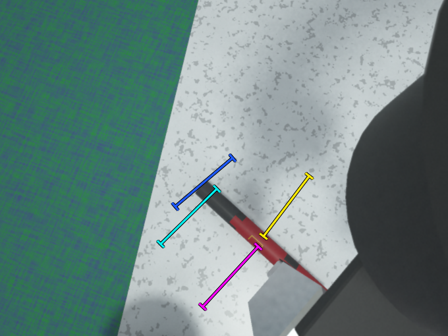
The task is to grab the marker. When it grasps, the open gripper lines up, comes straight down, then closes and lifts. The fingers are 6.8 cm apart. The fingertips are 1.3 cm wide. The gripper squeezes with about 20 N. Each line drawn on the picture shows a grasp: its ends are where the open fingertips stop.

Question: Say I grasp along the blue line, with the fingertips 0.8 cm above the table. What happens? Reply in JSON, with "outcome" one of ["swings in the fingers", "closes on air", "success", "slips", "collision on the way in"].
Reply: {"outcome": "success"}
